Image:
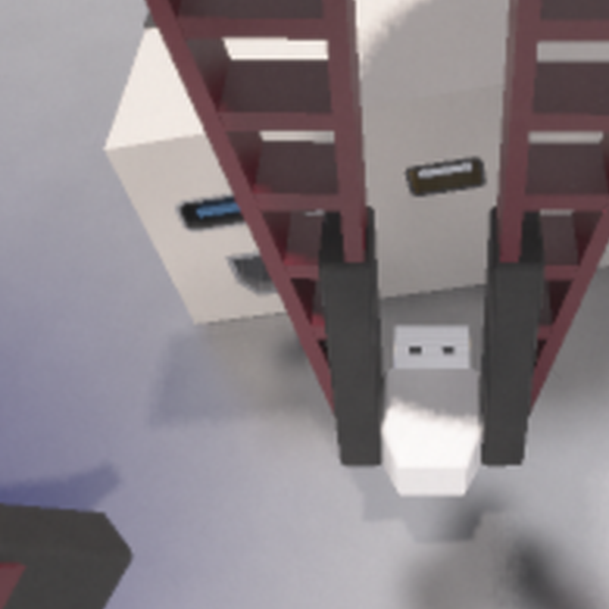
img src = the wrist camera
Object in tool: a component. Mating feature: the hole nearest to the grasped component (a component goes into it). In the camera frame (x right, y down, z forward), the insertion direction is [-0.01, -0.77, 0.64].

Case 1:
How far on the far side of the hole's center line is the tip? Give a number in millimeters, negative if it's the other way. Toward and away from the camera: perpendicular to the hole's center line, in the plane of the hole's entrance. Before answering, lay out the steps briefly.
Tip at (432, 334), hole at (445, 177)
Gap along the axis ≈ 35.3 mm
Pushed straight in, it lands at (432, 198)
Its miss has a component of 20.8 px away from the camera
Scale that way ≈ 4.46 px/mm
Offset = 20.8 / 4.46 = 4.7 mm
Final answer: 4.7
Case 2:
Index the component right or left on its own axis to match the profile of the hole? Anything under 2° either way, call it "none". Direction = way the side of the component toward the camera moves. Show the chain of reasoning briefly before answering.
Across its tip, its midline runs from (395, 334) to (468, 334)
Matched to the hole, that would run from (395, 339) to (468, 329)
So it's rolled about 11° right
Final answer: left
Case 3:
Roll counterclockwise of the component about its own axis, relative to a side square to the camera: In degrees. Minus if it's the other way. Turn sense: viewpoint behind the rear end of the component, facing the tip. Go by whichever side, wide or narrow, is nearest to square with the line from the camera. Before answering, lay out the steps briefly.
Across its tip, its midline runs from (395, 334) to (468, 334)
Square to the camera, that would run from (395, 334) to (468, 334)
So it's rolled about 0°
Final answer: 0
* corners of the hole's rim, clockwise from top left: (408, 171), (478, 160), (482, 183), (414, 193)
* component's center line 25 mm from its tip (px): (431, 456)
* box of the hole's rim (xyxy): [408, 160, 482, 193]
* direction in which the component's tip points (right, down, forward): [-0.01, -0.77, 0.64]
